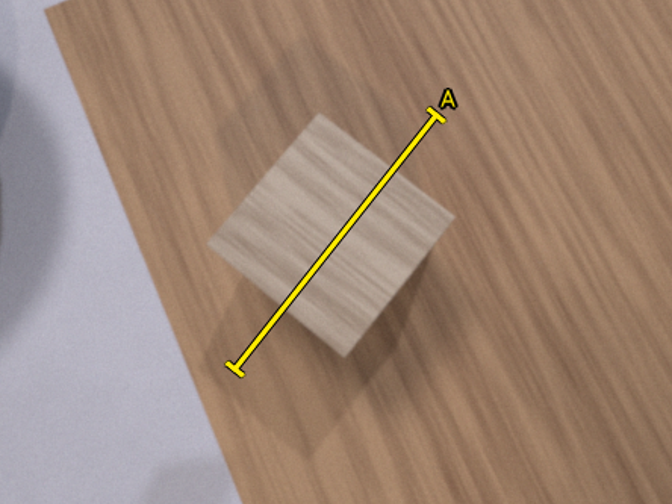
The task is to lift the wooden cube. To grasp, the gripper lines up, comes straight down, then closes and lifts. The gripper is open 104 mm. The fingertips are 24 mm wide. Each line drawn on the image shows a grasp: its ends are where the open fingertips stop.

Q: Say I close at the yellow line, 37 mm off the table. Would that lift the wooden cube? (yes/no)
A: yes
